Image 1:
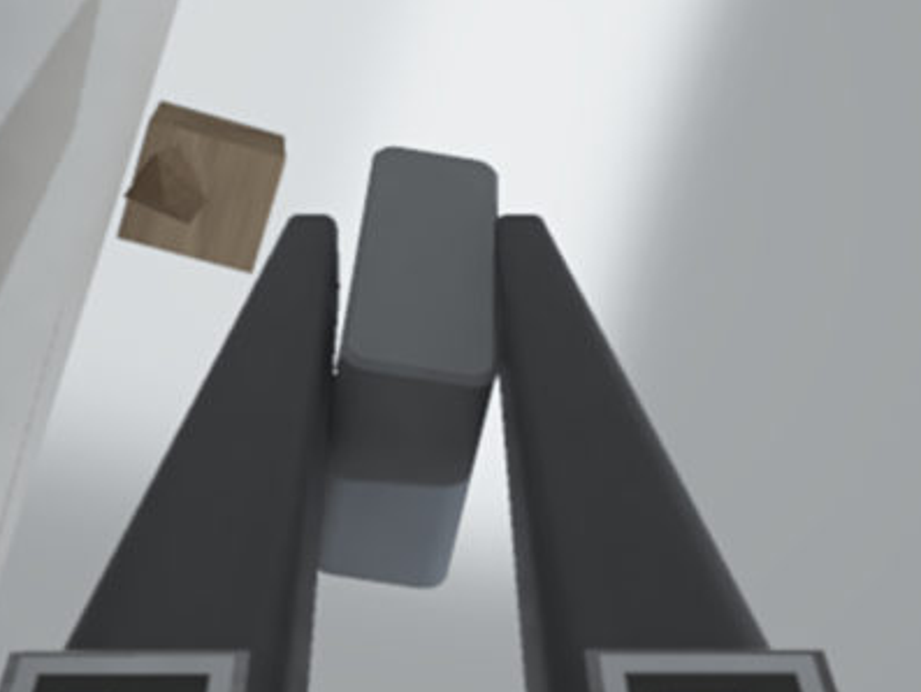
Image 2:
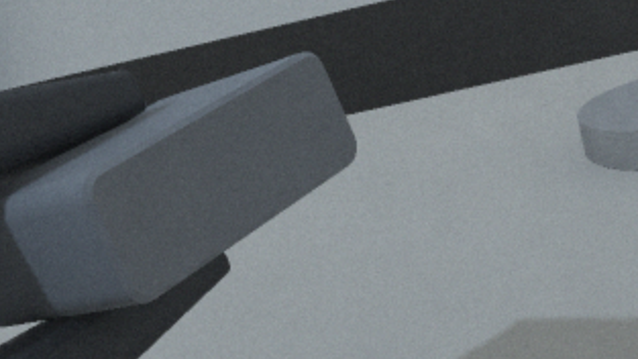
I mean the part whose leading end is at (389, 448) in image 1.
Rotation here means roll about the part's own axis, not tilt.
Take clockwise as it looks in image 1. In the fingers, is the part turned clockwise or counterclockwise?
Clockwise
